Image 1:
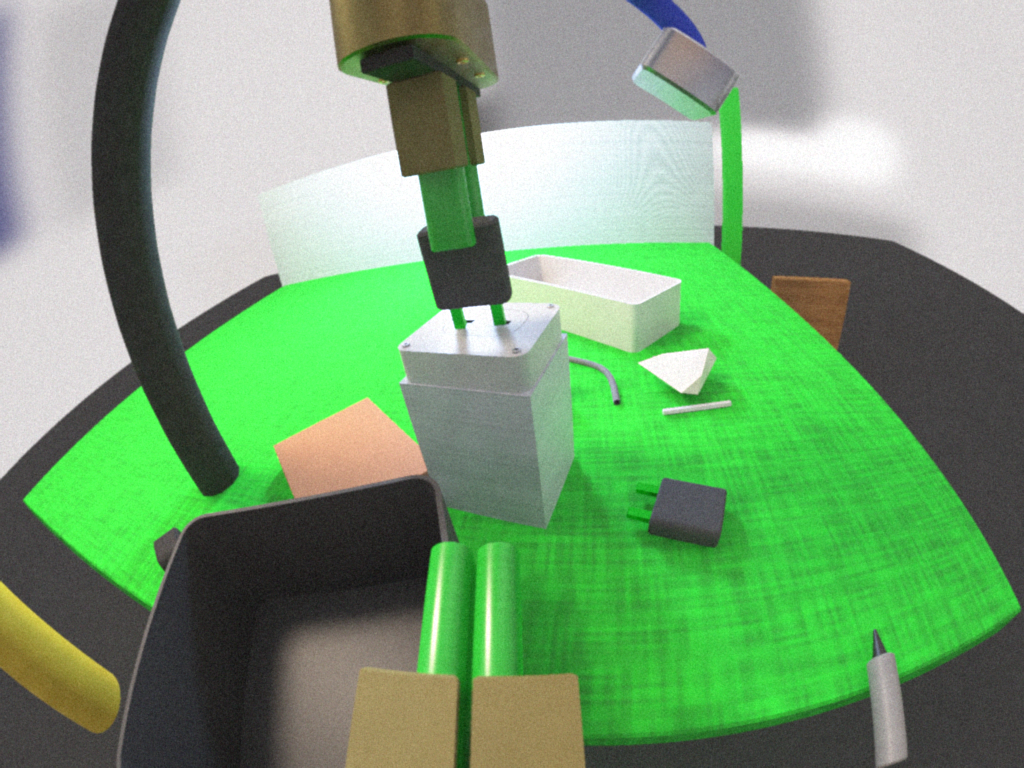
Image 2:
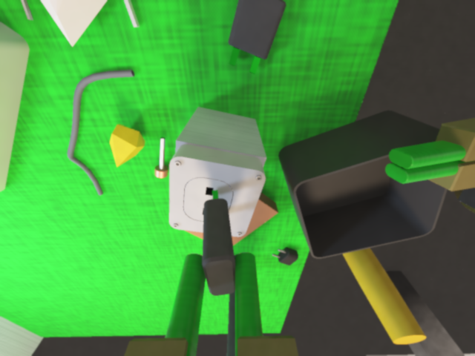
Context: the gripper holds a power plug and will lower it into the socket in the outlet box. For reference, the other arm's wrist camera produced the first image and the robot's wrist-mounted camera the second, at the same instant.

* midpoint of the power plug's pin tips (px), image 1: [480, 326]
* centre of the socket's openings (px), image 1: [485, 321]
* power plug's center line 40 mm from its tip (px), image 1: [464, 257]
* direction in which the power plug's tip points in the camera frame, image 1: [0.16, 0.78, 0.61]
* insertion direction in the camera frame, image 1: [0.13, 0.85, 0.51]
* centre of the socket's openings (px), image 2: [207, 202]
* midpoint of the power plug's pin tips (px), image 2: [216, 203]
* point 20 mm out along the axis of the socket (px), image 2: [204, 221]
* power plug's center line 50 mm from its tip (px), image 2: [220, 265]
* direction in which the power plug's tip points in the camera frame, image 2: [-0.13, -0.58, 0.80]
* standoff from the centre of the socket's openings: 0.6 mm
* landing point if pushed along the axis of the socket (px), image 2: [216, 203]
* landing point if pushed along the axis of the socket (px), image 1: [480, 327]

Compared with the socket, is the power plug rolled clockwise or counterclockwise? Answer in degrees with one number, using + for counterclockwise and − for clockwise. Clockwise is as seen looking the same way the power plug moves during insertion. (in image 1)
+14

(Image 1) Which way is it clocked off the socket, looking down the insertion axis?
Counterclockwise

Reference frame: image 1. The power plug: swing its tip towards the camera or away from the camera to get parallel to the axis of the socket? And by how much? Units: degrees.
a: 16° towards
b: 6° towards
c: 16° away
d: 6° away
b

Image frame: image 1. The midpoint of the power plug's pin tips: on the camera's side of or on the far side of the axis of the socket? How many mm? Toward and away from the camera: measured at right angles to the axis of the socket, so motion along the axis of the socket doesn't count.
camera's side, 6.5 mm

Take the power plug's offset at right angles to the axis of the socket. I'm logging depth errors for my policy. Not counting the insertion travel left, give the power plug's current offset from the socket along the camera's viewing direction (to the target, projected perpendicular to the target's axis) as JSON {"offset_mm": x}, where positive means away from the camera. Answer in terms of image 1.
{"offset_mm": -6.5}

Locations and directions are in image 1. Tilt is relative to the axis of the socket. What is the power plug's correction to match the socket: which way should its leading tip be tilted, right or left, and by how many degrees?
Left, 3 degrees

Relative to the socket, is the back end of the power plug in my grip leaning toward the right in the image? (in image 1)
No

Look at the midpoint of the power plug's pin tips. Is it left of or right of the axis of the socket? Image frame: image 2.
right

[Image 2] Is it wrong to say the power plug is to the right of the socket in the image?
No
